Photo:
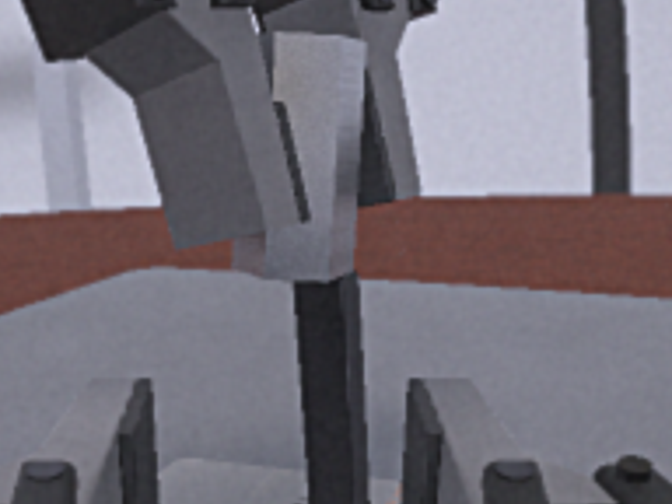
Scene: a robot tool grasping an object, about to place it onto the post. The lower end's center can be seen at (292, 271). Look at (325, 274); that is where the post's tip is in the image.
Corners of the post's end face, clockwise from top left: (295, 279), (312, 269), (355, 270), (340, 280)
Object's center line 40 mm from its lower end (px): (304, 40)
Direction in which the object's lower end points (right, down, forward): [-0.05, 0.97, 0.23]
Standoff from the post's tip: 1.4 mm
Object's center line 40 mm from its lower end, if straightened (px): (274, 40)
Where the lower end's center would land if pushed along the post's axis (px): (293, 279)

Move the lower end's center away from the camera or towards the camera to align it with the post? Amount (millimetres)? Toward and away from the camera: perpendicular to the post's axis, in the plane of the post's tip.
Hard to tell from this view: somewhere between 8.0 mm towards and 5.0 mm away. A closer look or another angle would help.

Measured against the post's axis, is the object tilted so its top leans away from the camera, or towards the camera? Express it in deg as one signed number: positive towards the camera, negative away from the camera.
-2

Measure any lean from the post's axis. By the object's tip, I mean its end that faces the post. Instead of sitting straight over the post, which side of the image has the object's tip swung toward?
Left

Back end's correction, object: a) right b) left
b
